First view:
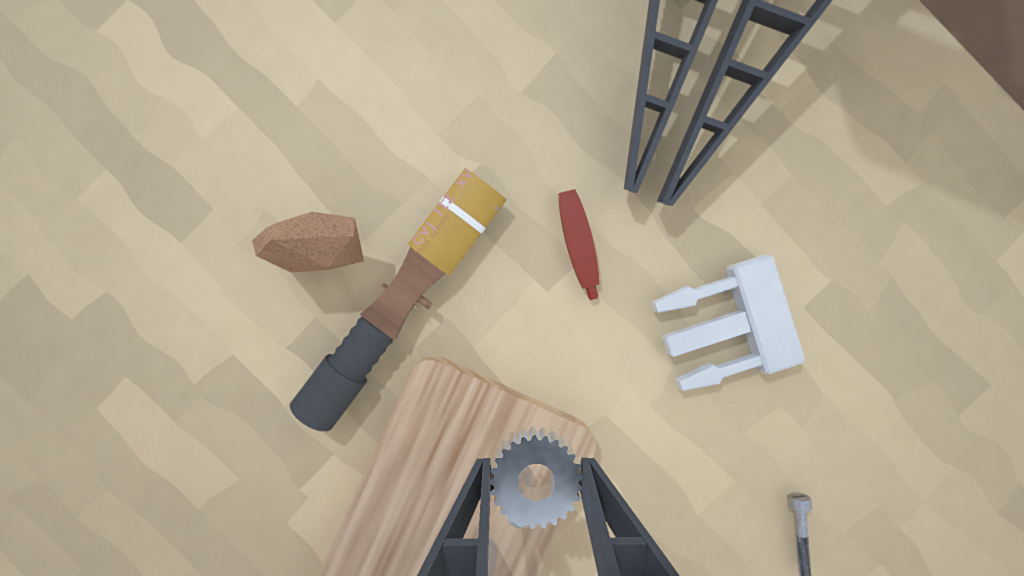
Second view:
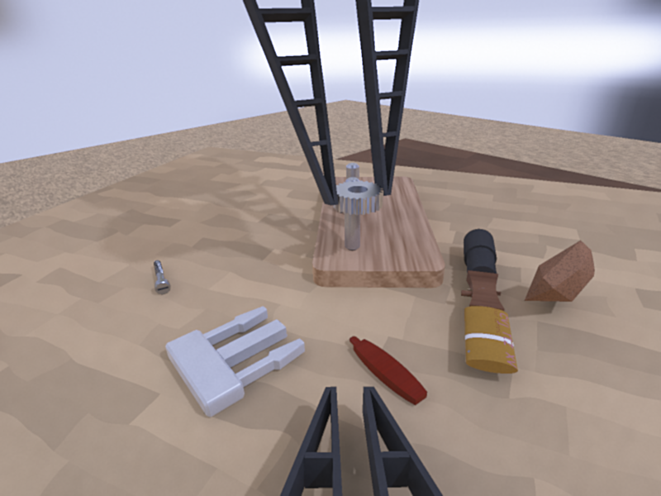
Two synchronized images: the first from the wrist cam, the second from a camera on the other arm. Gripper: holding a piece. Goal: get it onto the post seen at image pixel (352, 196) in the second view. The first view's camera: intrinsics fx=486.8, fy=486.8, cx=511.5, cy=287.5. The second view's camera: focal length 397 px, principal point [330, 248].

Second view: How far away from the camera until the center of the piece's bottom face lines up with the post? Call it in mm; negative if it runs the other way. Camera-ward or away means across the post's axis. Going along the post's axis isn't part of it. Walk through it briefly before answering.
The second view: leading end at [357, 204], post at [352, 196]
The first view: leading end at [534, 470], post at [522, 516]
Let g be the gap along the axis, d the offset away from the second view's camera, and s the offset to the right in the second view
s ≈ 2.6 mm
In the second view it looks -3.8 mm out along the axis: 0.93 g + 0.37 d = -3.8
In the first view it looks -11.2 mm out along the axis: 0.44 g + 0.78 d - 0.44 s = -11.2
Solving: g = 1.3 mm, d = -13.7 mm
Answer: 13.7
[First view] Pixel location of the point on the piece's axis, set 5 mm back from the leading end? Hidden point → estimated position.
[535, 477]
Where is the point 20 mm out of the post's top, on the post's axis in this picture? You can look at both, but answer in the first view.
[525, 557]
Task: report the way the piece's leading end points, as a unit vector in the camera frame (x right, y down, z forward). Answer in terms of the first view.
[-0.02, -0.01, 1.00]
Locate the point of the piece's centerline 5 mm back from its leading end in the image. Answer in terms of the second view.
[357, 195]
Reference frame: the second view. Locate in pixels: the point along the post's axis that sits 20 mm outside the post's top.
[352, 159]
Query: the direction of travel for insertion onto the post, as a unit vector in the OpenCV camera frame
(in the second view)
[0.03, 0.87, 0.49]
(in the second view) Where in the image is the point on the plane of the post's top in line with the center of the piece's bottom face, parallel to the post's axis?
[357, 207]
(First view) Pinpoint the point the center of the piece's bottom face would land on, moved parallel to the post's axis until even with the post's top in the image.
[534, 468]
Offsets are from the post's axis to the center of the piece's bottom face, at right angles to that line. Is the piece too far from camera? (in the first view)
No
